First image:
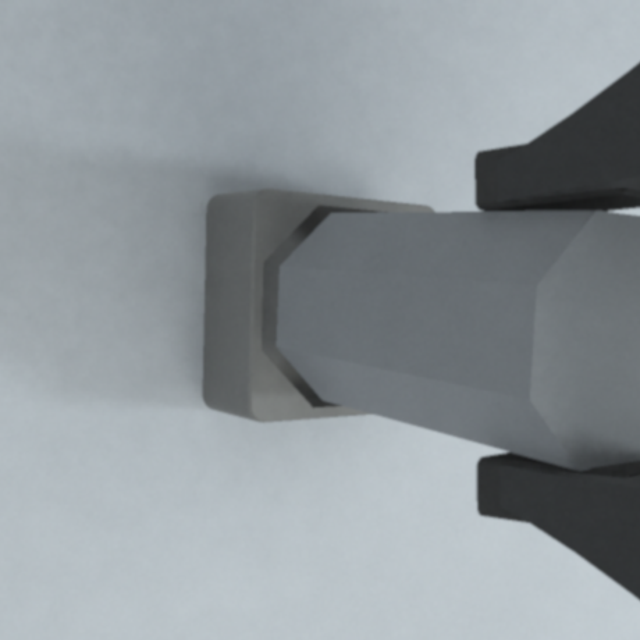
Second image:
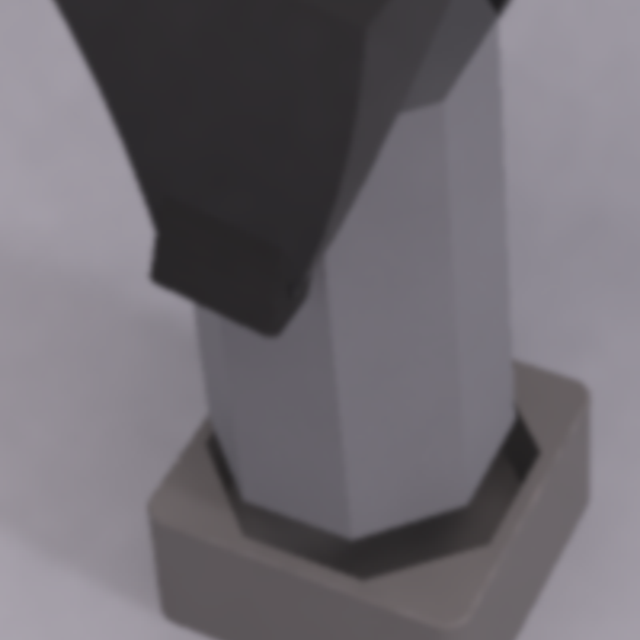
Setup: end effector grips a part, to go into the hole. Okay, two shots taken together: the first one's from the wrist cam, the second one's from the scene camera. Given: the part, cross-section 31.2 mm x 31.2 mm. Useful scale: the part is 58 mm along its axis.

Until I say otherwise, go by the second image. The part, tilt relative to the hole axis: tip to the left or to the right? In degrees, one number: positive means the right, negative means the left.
+1

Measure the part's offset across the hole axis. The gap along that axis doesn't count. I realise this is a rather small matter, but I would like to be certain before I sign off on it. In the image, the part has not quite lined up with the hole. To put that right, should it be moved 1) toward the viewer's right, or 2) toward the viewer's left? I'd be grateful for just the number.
1

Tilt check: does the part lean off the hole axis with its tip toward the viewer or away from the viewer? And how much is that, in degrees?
Away, 2°

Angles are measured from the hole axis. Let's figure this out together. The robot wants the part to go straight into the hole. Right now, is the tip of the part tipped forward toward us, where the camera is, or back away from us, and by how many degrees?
Back away from us, 2 degrees.

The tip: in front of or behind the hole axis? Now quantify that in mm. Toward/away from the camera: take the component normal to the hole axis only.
Behind, 0.7 mm

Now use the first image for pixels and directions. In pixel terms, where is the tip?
(359, 307)

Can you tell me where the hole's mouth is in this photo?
(351, 307)

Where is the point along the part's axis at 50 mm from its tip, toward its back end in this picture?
(575, 335)

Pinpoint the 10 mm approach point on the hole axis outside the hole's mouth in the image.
(384, 309)

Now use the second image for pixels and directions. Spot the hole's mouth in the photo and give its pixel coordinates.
(371, 447)

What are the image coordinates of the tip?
(360, 416)

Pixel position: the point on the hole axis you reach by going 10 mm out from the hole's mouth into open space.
(367, 384)

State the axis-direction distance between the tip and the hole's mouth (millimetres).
4.3 mm

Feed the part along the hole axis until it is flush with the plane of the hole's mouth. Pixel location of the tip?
(362, 443)

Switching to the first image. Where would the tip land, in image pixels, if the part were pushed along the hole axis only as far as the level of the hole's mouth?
(345, 306)

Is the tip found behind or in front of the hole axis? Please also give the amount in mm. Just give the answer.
In front, 1.2 mm

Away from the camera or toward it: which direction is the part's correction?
Away from the camera.
